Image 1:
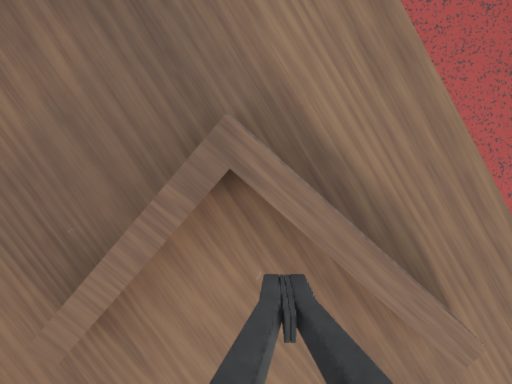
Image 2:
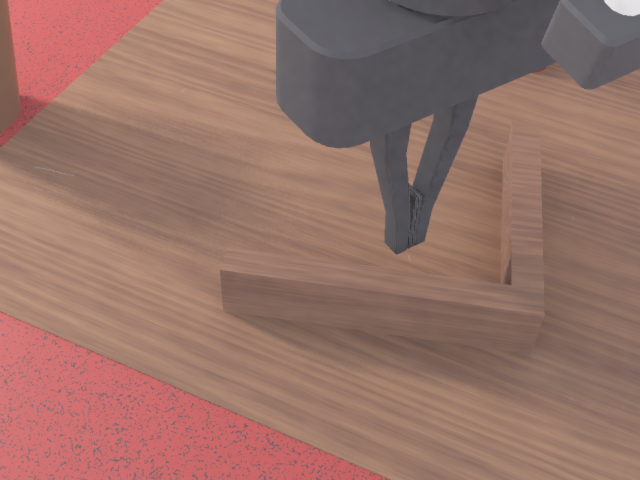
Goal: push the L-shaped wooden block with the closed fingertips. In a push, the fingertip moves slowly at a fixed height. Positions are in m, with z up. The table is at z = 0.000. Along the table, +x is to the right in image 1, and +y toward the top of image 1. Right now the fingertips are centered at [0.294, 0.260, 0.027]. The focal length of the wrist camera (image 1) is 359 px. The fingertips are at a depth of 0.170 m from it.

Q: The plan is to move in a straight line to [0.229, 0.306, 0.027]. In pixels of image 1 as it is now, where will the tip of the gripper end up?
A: [142, 189]

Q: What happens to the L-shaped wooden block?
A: It slides along with almost no turn.
